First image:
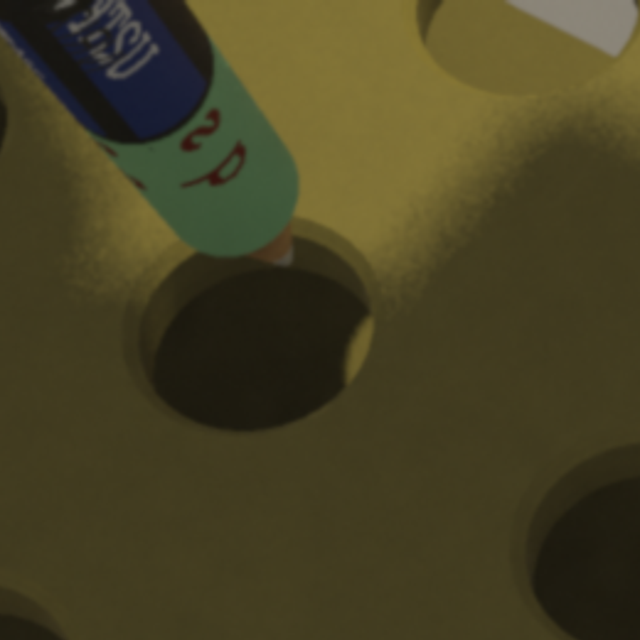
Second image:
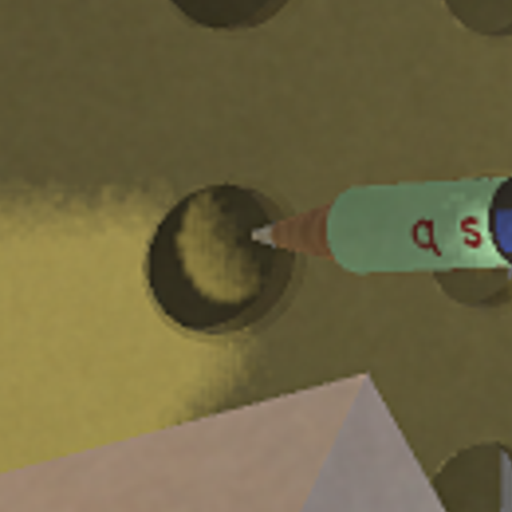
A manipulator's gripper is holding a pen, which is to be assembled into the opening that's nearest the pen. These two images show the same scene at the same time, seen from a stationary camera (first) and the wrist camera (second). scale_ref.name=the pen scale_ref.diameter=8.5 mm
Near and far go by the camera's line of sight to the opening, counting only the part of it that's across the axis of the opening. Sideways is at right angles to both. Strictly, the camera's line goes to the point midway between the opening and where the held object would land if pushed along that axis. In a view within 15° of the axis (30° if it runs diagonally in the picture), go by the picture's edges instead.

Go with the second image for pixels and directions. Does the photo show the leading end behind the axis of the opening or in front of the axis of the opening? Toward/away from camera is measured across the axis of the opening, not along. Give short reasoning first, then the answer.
The second image: leading end at x=254, y=235, opening at x=227, y=260
The first image: leading end at x=284, y=259, opening at x=252, y=322
Let g be the gap along the axis, d the offset away from the second image's camera, and s the offset downward in the second image
s ≈ -3.1 mm
In the second image it looks 1.7 mm out along the axis: 0.46 g + 0.89 d + 0.01 s = 1.7
In the first image it looks 3.2 mm out along the axis: 0.57 g - 0.28 d + 0.77 s = 3.2
Solving: g = 8.6 mm, d = -2.5 mm
Answer: In front
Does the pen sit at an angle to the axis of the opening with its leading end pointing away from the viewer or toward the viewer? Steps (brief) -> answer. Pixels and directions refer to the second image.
Leading end at x=254, y=235
30 mm back along its center line: x=480, y=223
If it were straight, that would be at x=413, y=272
The difference has a component of 58.8 px away from the viewer
At about 9.33 px/mm, that's 58.8 / 9.33 = 6.3 mm
Its rear end leans asin(6.3 / 30) = 12° that way, so its leading end points toward the viewer
Answer: Toward
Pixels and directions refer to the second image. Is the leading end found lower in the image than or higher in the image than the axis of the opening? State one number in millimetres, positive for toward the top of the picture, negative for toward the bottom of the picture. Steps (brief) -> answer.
Leading end at x=254, y=235, opening at x=227, y=260
Gap along the axis ≈ 8.6 mm
Pushed straight in, it lands at x=214, y=226
Its miss has a component of 29.8 px toward the top of the picture
Scale that way ≈ 9.64 px/mm
Offset = 29.8 / 9.64 = 3.1 mm
Answer: 3.1
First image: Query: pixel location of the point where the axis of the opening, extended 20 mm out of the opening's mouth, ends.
x=188, y=147
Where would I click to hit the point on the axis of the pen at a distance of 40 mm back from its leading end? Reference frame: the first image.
x=109, y=34
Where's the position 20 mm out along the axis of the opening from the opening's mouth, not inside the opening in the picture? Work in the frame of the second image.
x=324, y=284
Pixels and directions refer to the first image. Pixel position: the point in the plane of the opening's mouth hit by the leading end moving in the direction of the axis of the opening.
x=309, y=330
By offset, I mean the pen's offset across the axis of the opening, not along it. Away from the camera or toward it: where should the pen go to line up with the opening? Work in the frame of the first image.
Away from it
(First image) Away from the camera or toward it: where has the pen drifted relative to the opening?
Toward it
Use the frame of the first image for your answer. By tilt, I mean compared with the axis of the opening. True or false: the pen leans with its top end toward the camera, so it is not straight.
True
